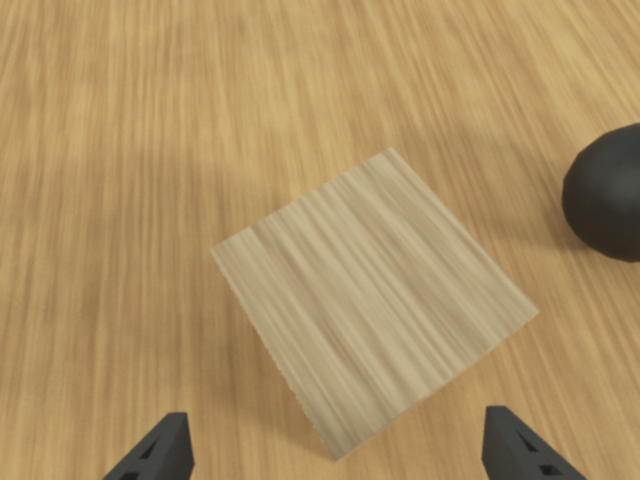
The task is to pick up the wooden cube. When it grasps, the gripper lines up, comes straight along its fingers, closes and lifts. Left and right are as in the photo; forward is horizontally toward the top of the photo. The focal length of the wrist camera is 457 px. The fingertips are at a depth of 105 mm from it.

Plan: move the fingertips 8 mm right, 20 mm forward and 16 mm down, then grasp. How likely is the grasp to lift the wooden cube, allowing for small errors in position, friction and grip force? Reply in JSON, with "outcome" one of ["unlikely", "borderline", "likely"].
{"outcome": "unlikely"}
